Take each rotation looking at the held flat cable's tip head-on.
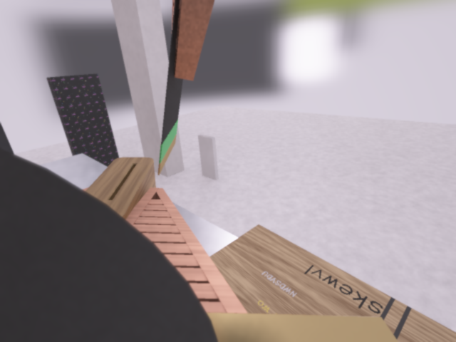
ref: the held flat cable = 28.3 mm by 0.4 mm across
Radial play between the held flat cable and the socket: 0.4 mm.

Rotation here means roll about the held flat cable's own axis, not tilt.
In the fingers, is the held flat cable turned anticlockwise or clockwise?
Anticlockwise
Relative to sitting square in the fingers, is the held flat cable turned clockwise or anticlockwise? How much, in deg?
13° anticlockwise
